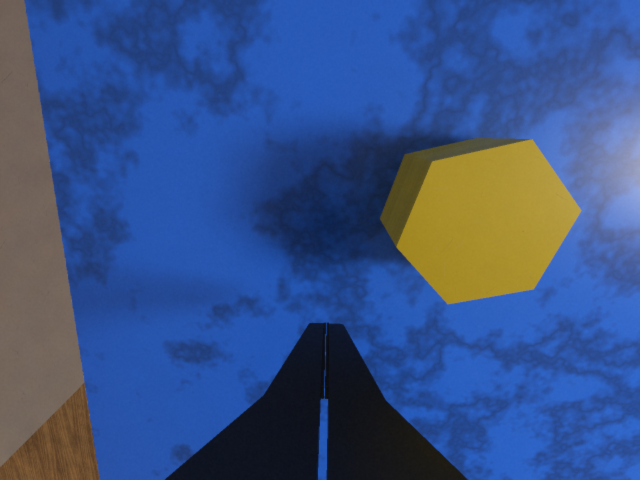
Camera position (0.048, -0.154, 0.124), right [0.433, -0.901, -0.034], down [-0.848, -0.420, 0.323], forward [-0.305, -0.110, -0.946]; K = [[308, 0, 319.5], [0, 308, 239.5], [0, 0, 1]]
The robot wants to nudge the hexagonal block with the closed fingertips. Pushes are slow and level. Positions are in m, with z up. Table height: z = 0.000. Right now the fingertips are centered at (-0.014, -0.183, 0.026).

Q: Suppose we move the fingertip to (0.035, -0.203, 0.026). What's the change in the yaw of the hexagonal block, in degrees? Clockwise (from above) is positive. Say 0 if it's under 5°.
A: 0
